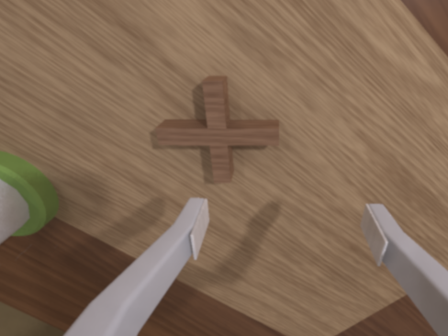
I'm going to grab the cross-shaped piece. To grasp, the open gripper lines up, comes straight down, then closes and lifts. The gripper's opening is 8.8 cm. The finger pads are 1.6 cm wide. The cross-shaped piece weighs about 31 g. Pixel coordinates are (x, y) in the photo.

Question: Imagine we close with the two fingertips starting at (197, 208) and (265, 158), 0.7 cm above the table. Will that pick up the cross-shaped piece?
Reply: No.
